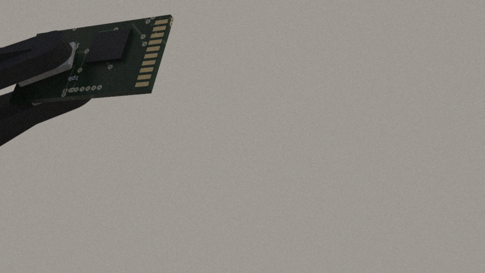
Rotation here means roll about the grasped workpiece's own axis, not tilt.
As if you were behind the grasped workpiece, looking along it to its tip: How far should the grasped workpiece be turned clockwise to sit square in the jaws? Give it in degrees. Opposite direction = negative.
-17
